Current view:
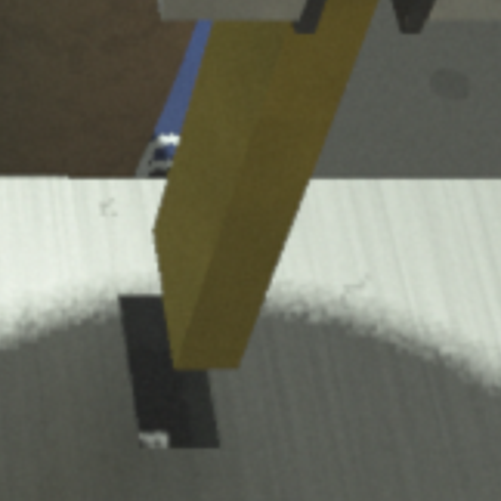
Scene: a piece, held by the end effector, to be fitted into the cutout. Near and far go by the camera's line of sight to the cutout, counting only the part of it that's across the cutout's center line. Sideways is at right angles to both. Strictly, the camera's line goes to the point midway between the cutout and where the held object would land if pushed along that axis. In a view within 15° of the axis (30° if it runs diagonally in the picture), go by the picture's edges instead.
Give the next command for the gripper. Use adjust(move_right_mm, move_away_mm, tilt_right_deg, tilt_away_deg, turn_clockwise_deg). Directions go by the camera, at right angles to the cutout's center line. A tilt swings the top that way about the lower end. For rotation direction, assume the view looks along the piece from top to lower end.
adjust(-0.1, -0.1, 0, 0, 0)

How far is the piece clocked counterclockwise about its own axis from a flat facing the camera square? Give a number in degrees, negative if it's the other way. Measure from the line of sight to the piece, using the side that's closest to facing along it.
24

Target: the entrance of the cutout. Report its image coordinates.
(169, 369)

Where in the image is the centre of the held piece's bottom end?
(192, 303)

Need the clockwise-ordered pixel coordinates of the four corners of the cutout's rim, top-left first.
(119, 295), (194, 295), (220, 446), (141, 446)

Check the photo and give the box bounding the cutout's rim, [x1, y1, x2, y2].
[119, 295, 220, 446]

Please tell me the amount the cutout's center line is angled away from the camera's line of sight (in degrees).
31°

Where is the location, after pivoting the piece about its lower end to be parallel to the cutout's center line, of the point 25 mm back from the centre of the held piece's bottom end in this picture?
(271, 66)

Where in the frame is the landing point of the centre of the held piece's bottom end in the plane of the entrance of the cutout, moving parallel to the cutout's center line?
(170, 367)
